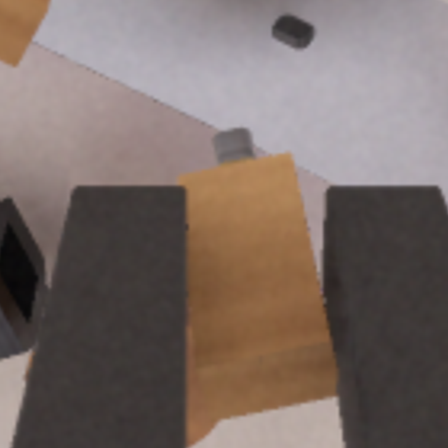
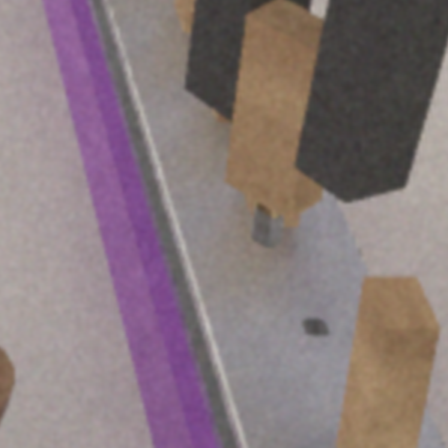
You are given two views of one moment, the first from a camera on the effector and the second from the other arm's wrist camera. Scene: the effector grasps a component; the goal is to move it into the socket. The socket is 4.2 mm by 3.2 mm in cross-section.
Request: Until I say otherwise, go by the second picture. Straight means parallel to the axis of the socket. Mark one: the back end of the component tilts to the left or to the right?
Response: right
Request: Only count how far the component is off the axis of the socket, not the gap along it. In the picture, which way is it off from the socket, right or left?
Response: left
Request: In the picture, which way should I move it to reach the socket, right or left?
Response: right
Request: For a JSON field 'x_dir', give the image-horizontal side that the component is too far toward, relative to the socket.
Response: left
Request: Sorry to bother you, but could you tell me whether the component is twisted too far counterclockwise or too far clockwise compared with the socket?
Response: Counterclockwise
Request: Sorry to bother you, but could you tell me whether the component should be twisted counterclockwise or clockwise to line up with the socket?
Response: Clockwise
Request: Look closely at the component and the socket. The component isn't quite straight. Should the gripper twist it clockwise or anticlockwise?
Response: clockwise
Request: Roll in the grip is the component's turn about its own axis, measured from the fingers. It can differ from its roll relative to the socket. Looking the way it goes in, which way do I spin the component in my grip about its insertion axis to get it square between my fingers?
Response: Clockwise
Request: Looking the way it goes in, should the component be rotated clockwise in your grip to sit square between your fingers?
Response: Yes
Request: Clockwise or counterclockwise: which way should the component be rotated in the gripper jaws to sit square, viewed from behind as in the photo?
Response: Clockwise
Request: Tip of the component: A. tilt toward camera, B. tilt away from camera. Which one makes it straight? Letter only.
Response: A
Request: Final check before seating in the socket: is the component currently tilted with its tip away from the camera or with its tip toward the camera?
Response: It is tilted with its tip 7° away from the camera.
